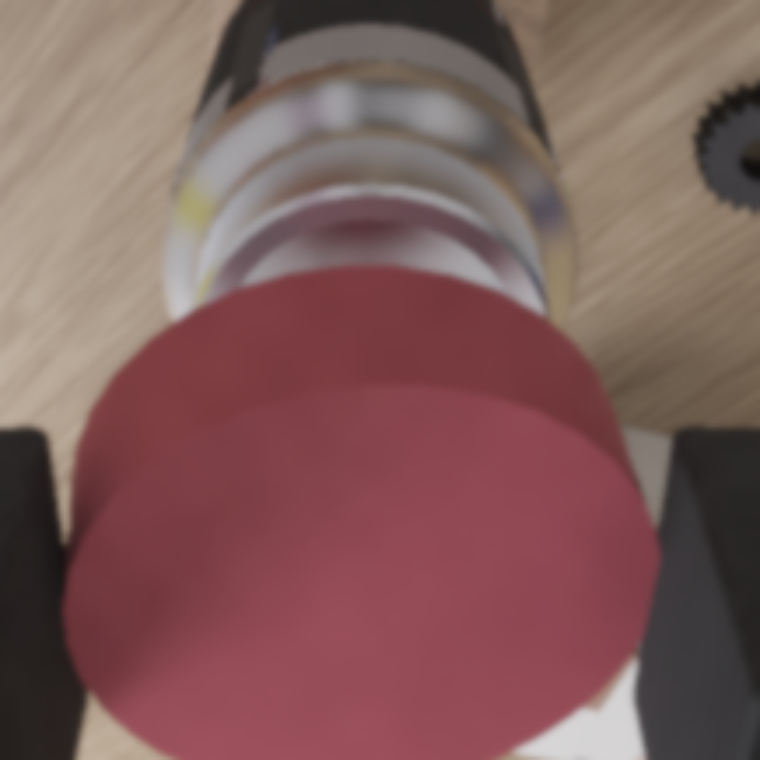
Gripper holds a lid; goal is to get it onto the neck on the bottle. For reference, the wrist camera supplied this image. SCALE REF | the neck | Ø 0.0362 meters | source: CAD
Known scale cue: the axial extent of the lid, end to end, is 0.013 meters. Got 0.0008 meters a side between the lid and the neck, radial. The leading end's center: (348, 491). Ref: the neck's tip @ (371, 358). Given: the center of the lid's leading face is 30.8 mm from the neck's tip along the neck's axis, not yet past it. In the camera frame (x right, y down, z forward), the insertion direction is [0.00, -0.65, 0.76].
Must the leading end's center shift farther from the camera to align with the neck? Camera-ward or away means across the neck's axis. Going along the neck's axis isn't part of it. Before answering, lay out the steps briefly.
Leading end at (348, 491), neck at (371, 358)
Gap along the axis ≈ 30.8 mm
Pushed straight on, it lands at (350, 308)
Its miss has a component of 50.2 px closer to the camera
Scale that way ≈ 9.11 px/mm
Offset = 50.2 / 9.11 = 5.5 mm
Answer: yes
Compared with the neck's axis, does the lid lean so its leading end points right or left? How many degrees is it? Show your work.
Leading end at (348, 491)
10 mm back along its center line: (361, 585)
If it were straight, that would be at (347, 570)
The difference has a component of 14.3 px right
At about 13.86 px/mm, that's 14.3 / 13.86 = 1.0 mm
Its back end leans asin(1.0 / 10) = 6° that way, so its leading end points left
Answer: left, 6 degrees
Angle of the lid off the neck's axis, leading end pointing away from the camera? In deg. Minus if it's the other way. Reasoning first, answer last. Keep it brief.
If it were straight, the lid would be seen about 34° from end-on
It's seen about 44° from end-on
Its back end leans 44 - 34 = 10° farther from the camera, so its leading end points closer to the camera
Answer: -10
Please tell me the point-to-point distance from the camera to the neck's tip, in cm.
14.1 cm
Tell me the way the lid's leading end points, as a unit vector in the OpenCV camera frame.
[-0.10, -0.76, 0.64]
